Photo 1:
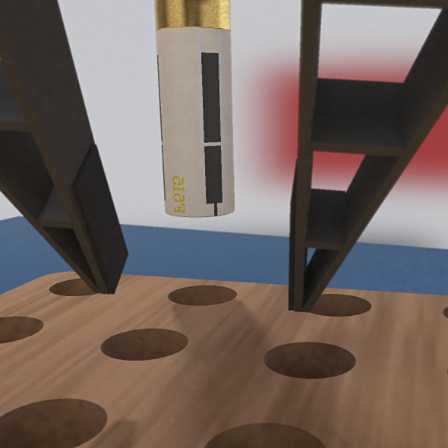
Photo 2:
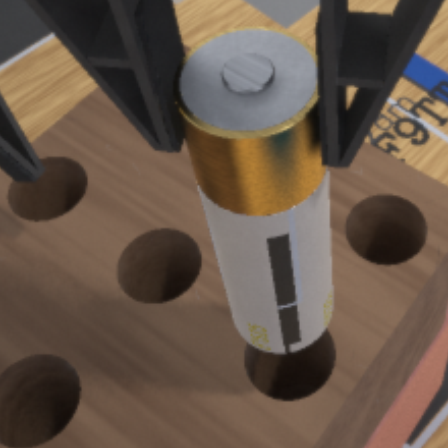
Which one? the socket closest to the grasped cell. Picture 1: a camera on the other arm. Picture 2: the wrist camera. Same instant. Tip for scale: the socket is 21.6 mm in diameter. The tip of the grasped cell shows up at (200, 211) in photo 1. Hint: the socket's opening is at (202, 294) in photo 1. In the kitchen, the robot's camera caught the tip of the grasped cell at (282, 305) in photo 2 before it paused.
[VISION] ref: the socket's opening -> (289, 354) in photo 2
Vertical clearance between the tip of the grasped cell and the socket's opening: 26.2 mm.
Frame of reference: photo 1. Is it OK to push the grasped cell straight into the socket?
Yes. It's lined up and straight, so slide it straight in.
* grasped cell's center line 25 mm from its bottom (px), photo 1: (196, 126)
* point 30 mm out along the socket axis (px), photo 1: (199, 199)
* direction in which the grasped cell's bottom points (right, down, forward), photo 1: [0.01, 0.96, 0.26]
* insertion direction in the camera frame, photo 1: [0.01, 0.96, 0.26]
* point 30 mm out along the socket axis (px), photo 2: (281, 296)
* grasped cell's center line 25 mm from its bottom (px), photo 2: (273, 243)
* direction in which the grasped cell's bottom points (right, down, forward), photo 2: [0.02, 0.63, 0.78]
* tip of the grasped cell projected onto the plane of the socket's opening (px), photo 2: (290, 355)
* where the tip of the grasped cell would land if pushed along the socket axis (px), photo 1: (202, 294)
